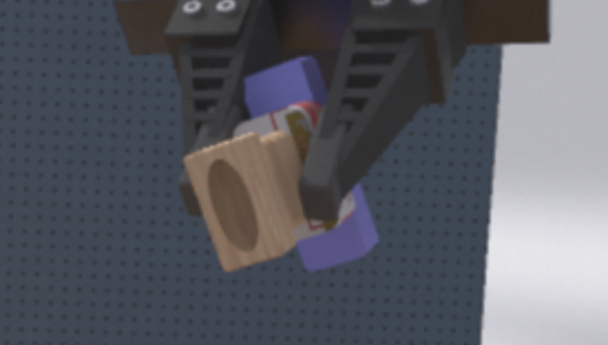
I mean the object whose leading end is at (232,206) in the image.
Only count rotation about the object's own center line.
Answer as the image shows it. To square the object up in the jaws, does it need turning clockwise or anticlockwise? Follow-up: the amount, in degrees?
19 degrees clockwise

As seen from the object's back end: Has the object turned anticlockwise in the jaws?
no
